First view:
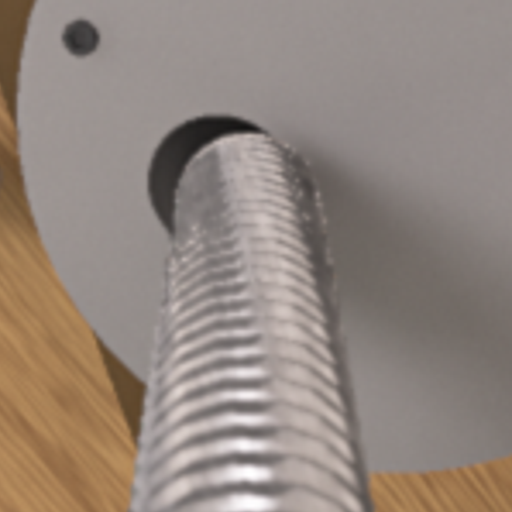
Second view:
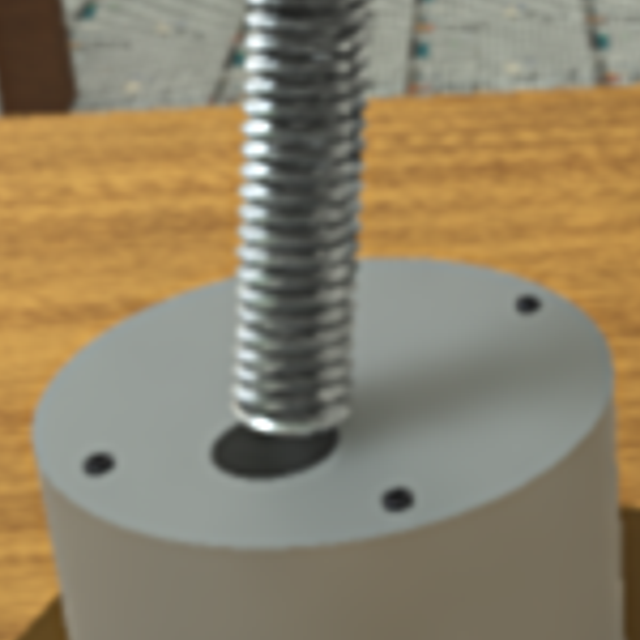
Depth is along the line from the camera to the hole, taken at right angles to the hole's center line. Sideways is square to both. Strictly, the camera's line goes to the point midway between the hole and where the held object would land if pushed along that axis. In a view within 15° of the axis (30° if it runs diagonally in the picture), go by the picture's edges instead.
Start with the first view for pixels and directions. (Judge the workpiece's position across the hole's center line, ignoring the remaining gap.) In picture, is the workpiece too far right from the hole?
Yes

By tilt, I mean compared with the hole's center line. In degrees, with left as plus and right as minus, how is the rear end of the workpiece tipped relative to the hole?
-9.4°

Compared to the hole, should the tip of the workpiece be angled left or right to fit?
Right.

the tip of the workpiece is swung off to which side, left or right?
left
